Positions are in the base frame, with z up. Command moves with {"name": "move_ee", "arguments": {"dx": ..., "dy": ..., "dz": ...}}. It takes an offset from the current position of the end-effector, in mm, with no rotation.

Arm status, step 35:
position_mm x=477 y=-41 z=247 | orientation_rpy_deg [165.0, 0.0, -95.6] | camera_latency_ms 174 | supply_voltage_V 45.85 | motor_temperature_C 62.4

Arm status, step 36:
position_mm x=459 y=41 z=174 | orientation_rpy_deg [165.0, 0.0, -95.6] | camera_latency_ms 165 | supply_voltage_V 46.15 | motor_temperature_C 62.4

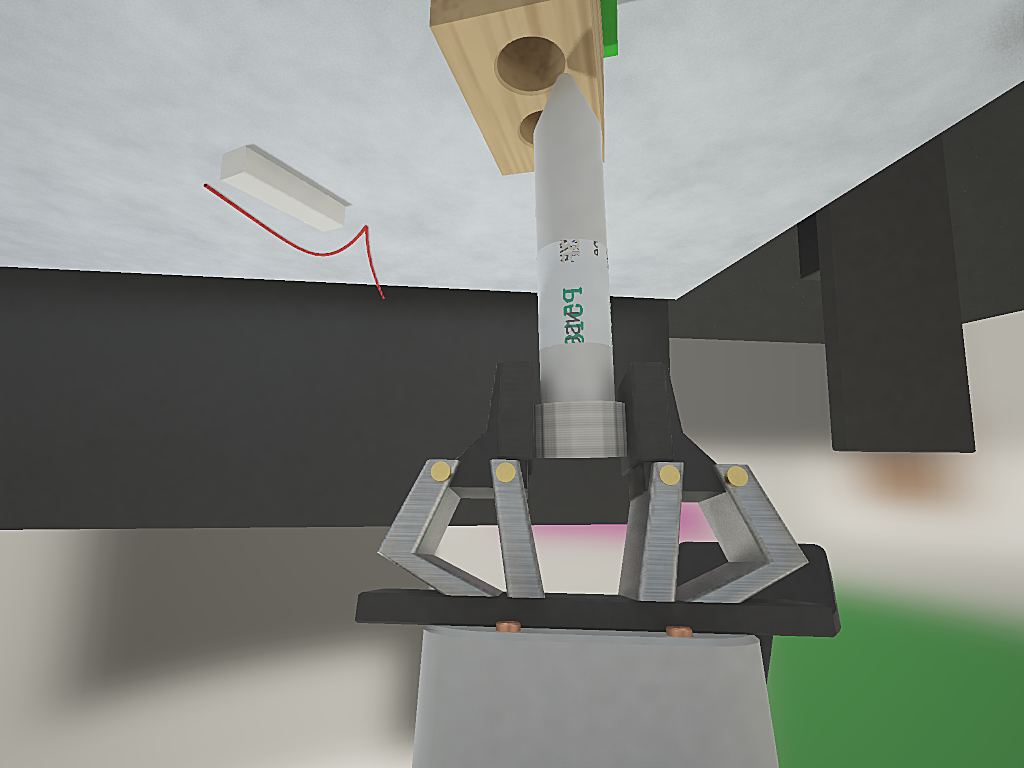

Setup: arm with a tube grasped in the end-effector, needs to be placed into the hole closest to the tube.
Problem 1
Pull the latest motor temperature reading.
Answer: 62.4 C
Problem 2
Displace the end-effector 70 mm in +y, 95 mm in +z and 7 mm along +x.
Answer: {"name": "move_ee", "arguments": {"dx": 7, "dy": 70, "dz": 95}}
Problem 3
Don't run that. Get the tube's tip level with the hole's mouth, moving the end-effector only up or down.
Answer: {"name": "move_ee", "arguments": {"dx": 0, "dy": 0, "dz": -5}}
